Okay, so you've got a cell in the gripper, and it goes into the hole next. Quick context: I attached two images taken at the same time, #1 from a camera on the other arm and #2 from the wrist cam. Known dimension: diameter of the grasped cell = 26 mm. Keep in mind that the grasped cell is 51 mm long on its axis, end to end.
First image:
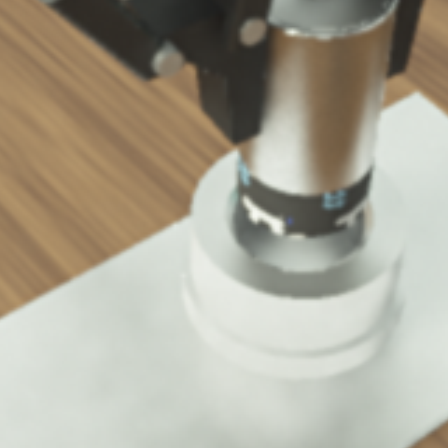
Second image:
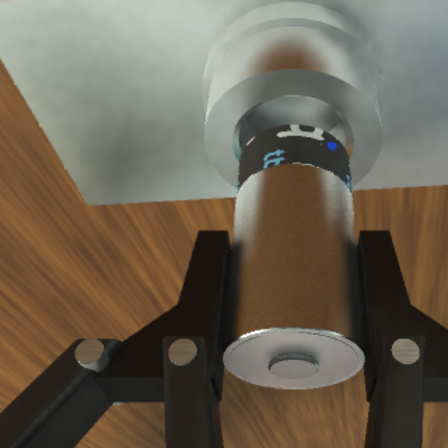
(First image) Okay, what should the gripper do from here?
It's lined up and straight, so guide it straight in.
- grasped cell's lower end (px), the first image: (303, 188)
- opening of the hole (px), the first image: (299, 213)
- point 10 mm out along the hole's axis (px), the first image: (302, 179)
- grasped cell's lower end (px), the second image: (294, 166)
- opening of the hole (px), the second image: (293, 145)
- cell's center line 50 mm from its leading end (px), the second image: (293, 363)
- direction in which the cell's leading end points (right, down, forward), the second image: [0.00, -0.81, 0.59]
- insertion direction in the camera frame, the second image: [0.00, -0.81, 0.59]
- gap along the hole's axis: 7 mm
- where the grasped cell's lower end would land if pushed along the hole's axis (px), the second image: (294, 145)
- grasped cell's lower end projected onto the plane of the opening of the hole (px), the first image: (300, 212)
